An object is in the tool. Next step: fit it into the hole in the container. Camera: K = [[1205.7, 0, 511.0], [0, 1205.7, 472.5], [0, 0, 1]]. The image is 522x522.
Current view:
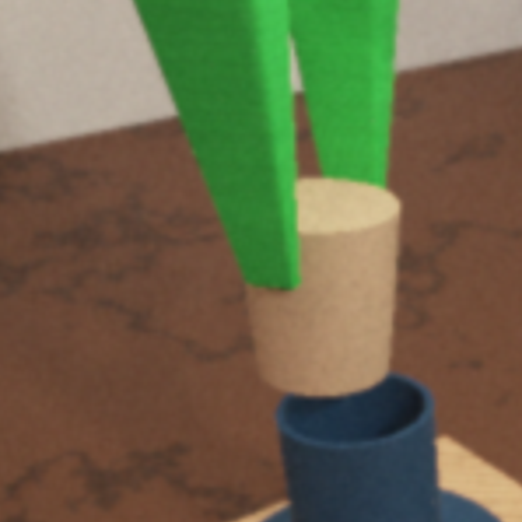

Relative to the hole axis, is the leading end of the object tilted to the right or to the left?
Left

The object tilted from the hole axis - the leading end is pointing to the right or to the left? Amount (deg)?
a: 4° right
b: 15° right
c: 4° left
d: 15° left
c

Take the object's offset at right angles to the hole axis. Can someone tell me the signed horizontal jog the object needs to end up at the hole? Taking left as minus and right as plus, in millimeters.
+6 mm

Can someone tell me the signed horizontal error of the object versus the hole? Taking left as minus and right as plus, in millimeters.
-6 mm

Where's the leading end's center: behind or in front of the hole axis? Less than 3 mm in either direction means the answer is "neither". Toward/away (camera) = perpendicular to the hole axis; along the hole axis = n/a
neither
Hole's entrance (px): [355, 406]
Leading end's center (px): [324, 365]
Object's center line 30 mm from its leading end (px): [319, 240]
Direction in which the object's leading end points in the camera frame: [-0.05, 0.85, 0.52]
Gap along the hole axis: 11 mm
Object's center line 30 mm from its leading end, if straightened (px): [308, 240]
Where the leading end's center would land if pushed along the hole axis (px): [329, 407]
